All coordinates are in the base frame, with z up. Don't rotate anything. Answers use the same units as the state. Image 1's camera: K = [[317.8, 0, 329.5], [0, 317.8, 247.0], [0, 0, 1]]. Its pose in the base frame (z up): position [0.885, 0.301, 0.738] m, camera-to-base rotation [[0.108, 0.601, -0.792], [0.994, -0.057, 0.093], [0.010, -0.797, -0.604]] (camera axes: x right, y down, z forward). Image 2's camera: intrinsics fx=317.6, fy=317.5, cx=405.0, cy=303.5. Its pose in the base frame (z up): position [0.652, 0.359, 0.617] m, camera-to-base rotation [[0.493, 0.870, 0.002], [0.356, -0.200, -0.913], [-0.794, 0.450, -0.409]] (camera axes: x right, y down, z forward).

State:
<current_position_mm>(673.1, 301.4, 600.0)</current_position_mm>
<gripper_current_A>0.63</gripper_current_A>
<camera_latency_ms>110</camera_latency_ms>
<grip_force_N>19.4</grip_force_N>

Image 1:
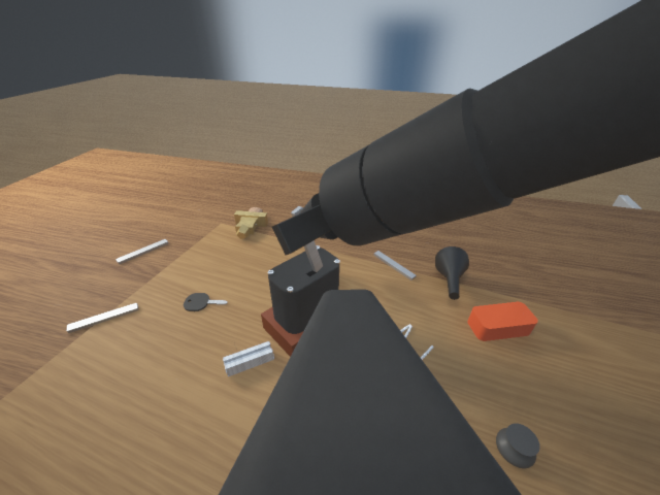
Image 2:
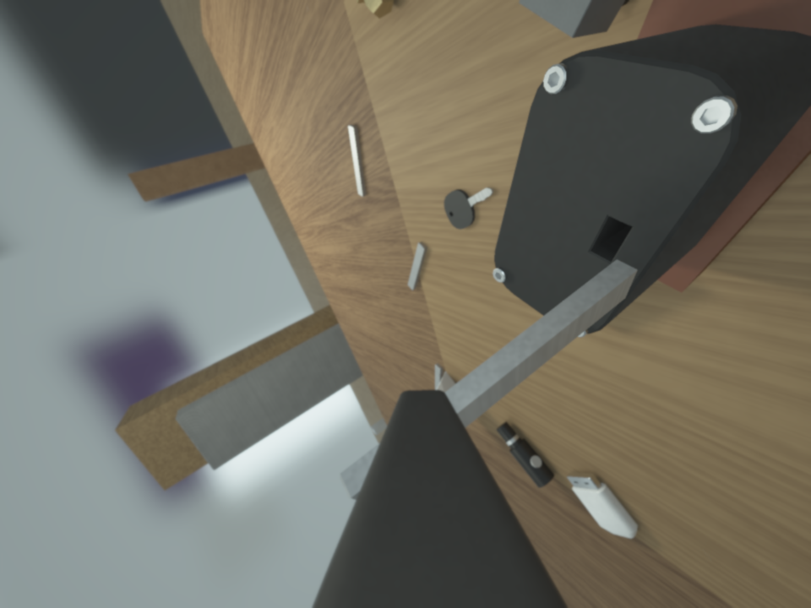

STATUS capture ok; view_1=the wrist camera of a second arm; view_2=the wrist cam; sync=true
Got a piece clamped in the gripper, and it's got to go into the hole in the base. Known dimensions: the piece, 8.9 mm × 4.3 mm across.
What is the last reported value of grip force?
19.4 N

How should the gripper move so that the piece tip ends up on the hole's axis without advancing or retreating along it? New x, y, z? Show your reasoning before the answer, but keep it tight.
Now at (673.1, 301.4, 600.0)
Move by (-7.0, -5.3, 0.0)
x: 673.1 - 7.0 = 666.1
y: 301.4 - 5.3 = 296.1
z: 600.0 + 0.0 = 600.0
Final answer: (666.1, 296.1, 600.0)
